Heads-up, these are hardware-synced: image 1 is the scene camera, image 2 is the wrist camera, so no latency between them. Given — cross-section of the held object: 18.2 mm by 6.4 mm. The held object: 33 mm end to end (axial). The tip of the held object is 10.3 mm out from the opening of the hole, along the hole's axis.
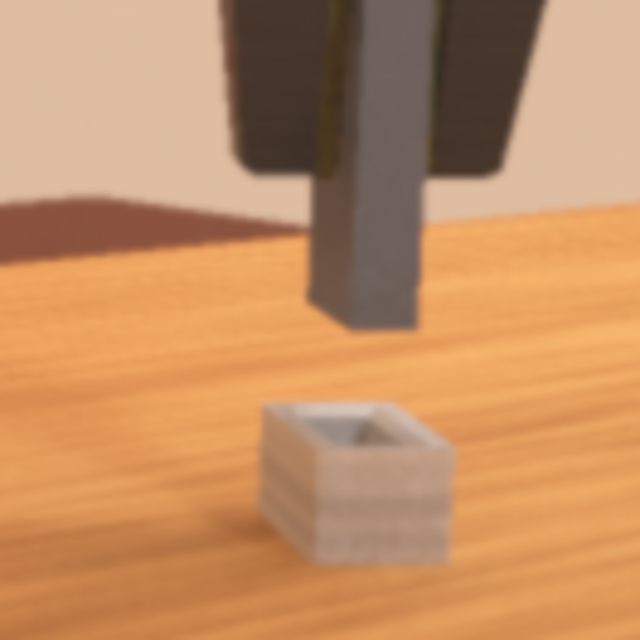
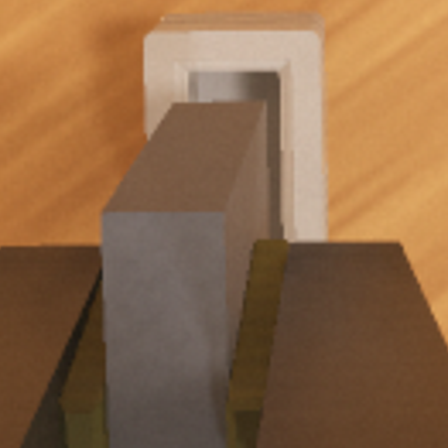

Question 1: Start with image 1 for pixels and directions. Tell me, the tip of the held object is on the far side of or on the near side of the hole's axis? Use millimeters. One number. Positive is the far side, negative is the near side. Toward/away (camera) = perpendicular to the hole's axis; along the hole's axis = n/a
-0.1
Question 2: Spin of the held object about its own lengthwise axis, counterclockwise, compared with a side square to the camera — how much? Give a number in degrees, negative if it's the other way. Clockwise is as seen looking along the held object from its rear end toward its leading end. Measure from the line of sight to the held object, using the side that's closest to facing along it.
14
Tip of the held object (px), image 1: [360, 317]
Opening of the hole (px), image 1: [355, 424]
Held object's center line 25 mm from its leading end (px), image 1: [372, 49]
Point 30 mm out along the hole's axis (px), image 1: [370, 107]
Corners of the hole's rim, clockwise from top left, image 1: [298, 407], [368, 407], [416, 443], [342, 443]
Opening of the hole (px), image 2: [235, 194]
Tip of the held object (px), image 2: [223, 229]
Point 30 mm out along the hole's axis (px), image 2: [194, 308]
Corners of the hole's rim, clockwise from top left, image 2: [185, 72], [278, 71], [284, 312], [193, 314]
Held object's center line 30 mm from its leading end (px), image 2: [173, 363]
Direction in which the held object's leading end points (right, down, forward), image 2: [-0.01, -0.16, 0.99]
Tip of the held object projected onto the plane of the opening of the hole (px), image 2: [235, 195]
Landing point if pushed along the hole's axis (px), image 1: [355, 424]
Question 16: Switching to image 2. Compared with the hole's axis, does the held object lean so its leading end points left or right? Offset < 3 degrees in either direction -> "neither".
neither
